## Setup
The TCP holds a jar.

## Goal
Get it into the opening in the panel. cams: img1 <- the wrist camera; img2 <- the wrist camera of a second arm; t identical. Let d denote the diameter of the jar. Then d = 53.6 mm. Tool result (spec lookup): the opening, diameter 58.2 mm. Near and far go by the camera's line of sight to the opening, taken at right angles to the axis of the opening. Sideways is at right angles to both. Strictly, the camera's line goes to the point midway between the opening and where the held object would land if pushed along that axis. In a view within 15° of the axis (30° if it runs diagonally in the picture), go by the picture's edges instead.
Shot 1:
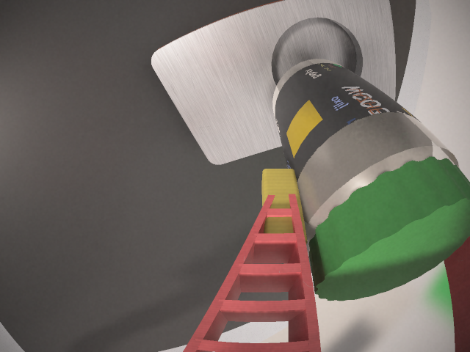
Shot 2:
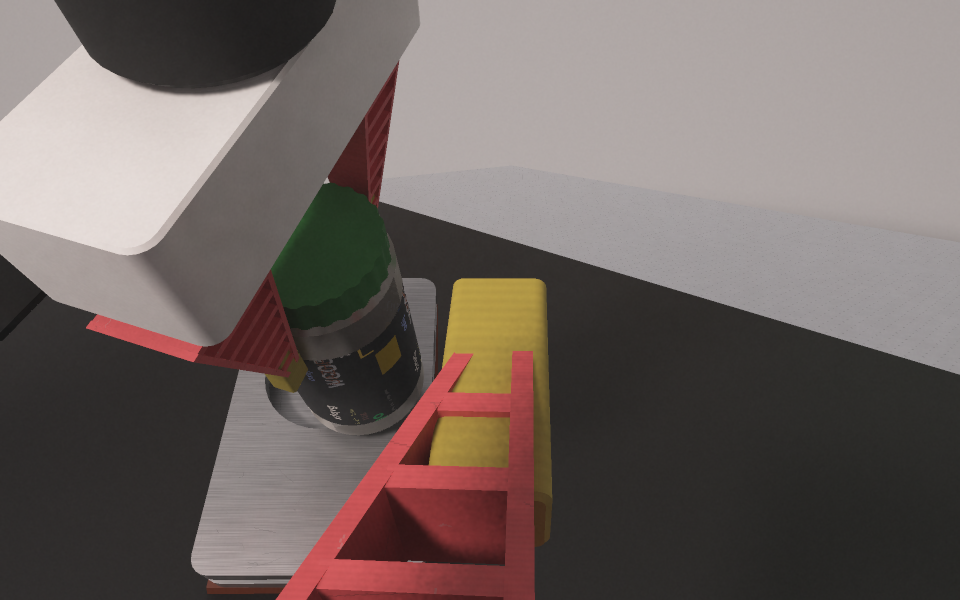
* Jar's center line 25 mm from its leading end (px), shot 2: [353, 353]
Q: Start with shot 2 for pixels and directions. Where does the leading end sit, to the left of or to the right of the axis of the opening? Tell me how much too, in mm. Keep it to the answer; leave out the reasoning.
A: 14 mm right
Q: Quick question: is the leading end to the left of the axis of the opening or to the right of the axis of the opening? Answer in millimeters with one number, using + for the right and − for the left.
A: +14
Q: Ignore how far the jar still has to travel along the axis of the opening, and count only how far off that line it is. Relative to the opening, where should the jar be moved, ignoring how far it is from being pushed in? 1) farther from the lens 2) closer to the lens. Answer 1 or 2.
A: 1
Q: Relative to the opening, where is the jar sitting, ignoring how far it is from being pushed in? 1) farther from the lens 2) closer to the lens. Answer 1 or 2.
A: 2
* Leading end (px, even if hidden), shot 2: [365, 380]
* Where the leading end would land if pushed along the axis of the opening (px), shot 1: [312, 97]
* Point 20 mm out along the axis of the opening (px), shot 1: [334, 77]
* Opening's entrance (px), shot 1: [320, 66]
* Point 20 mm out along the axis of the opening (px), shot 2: [321, 348]
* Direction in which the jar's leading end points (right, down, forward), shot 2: [0.03, 0.55, 0.83]
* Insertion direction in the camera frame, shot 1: [-0.02, -0.70, 0.72]
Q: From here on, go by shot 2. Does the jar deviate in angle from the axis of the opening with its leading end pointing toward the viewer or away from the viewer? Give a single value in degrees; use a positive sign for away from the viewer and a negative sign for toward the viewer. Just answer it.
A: +1
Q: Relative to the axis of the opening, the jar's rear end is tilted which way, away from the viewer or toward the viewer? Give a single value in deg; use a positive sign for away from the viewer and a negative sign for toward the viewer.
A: -1
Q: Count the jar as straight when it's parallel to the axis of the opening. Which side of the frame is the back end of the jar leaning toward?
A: Left
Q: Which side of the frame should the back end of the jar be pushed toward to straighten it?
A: Right
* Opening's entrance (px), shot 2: [328, 370]
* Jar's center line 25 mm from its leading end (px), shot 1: [331, 121]
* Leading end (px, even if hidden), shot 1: [316, 102]
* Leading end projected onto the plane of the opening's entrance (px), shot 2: [367, 387]
